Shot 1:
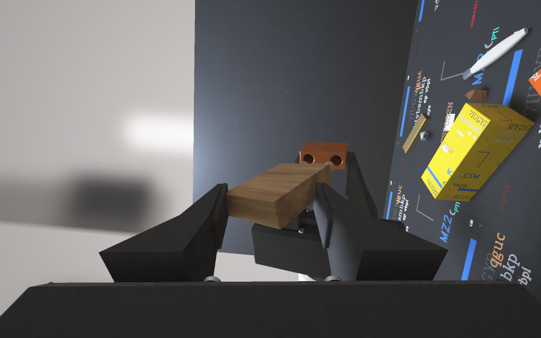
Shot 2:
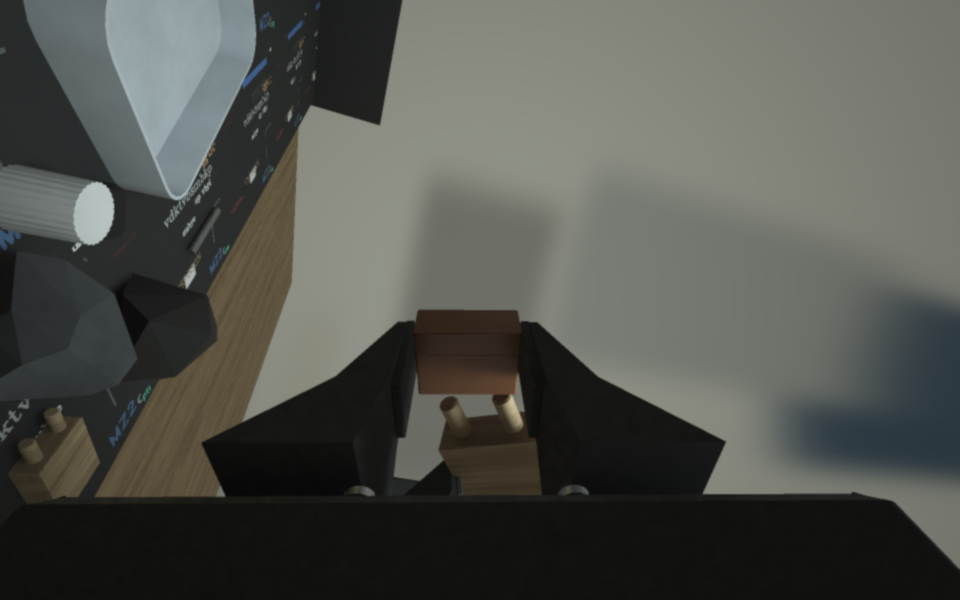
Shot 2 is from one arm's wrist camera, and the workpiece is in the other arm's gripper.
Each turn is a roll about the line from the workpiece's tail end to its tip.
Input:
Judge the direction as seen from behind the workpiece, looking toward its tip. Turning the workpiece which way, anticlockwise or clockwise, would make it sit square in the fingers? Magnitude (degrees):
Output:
Clockwise, 14 deg

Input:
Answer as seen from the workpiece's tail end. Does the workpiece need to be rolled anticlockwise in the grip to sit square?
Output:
No

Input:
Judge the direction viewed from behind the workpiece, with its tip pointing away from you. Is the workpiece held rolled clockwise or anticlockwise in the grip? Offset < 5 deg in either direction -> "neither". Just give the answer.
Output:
Anticlockwise
